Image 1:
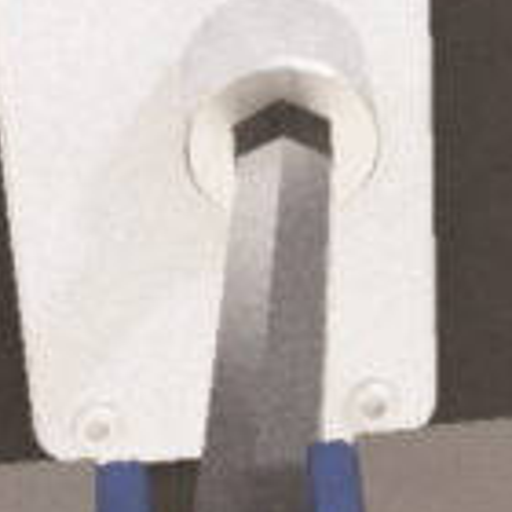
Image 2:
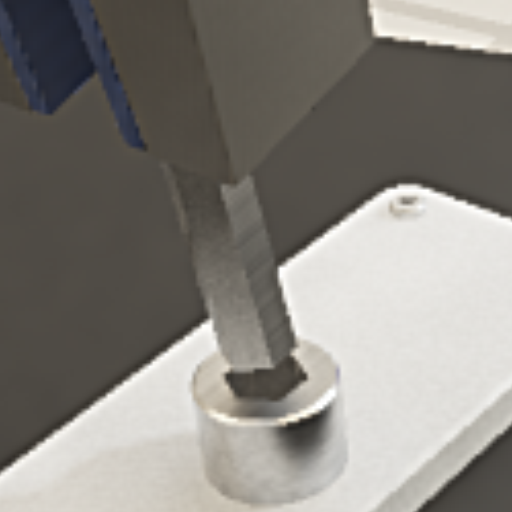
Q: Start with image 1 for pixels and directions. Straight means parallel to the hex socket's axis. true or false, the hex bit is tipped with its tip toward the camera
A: true
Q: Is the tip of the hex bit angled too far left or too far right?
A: Too far right
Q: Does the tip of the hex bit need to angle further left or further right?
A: Further left
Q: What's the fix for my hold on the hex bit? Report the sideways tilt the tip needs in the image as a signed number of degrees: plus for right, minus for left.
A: -8°
